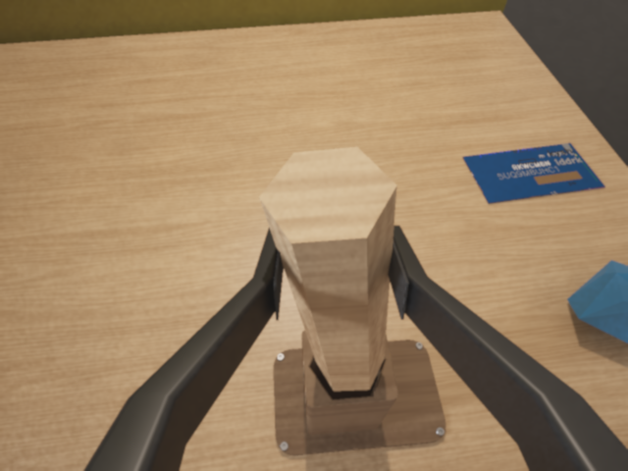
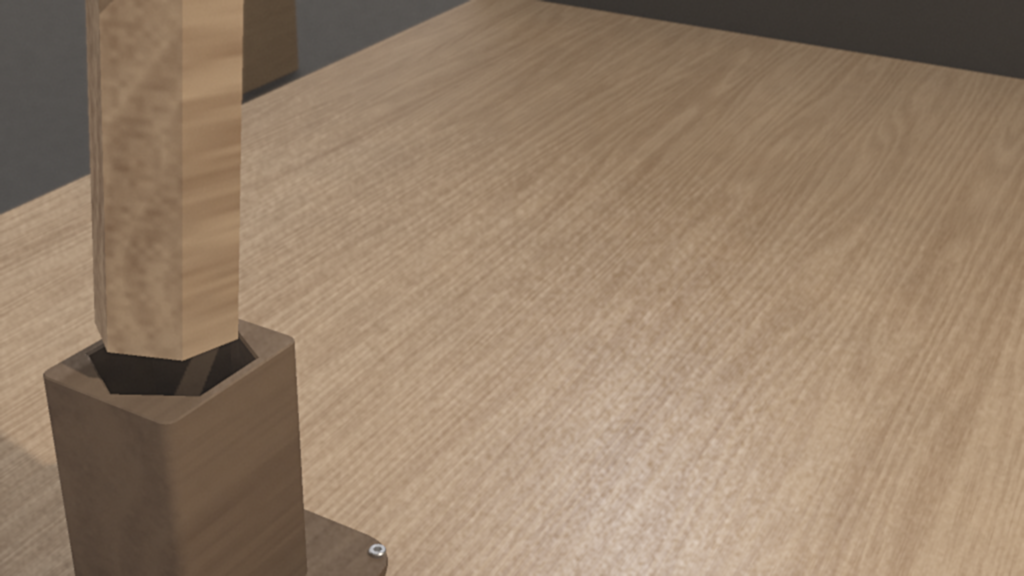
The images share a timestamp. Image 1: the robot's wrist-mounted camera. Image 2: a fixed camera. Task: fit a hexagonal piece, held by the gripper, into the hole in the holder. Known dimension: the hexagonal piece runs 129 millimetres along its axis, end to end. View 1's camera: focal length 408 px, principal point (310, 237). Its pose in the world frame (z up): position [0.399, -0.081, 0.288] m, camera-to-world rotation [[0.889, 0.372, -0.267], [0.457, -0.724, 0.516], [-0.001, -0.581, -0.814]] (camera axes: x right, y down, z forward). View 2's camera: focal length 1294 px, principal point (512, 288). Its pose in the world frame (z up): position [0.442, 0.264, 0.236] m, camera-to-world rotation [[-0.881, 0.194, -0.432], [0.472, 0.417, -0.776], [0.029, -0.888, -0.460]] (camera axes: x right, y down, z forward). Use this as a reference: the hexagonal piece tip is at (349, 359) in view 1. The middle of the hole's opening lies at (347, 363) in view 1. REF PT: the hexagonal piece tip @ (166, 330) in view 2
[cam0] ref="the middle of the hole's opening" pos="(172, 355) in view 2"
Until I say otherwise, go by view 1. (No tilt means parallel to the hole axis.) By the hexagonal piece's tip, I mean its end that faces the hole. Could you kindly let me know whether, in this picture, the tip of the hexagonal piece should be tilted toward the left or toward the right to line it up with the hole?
The tip should be tilted toward the left.
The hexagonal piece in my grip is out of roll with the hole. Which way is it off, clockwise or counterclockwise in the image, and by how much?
Clockwise, by 5°.
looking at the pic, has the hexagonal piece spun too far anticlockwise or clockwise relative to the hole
clockwise
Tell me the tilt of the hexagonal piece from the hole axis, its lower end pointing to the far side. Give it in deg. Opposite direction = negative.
2
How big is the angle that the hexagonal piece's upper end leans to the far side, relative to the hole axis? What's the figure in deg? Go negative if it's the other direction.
-2
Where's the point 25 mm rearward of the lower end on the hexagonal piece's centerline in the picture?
(347, 341)
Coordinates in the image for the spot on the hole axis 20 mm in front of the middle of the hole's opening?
(350, 349)
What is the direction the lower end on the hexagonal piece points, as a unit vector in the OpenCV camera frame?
[0.12, 0.57, 0.81]
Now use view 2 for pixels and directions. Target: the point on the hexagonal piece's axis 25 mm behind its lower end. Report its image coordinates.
(165, 231)
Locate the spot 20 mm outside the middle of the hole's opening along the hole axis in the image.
(164, 281)
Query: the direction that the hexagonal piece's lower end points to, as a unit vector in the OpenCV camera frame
[-0.09, 0.93, 0.36]
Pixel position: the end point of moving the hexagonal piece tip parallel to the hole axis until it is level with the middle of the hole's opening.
(168, 355)
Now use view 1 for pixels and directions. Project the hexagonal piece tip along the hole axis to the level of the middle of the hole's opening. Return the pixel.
(348, 364)
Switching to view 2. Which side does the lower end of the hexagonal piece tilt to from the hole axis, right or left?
Left
